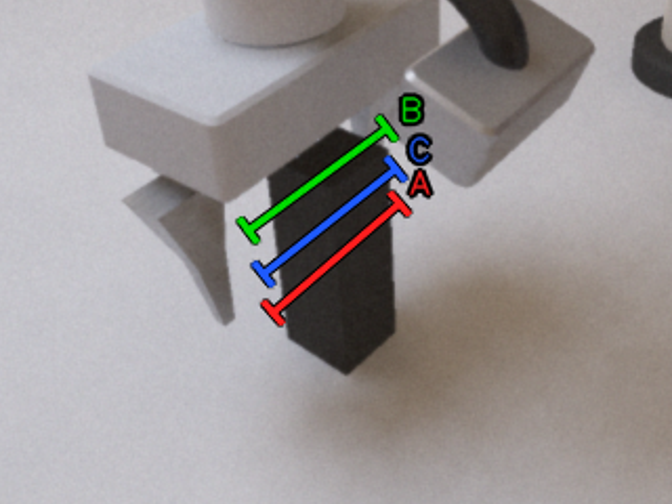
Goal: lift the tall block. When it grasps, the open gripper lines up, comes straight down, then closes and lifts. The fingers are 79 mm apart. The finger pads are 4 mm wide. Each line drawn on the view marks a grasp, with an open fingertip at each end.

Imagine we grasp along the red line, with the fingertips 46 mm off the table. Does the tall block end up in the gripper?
Yes
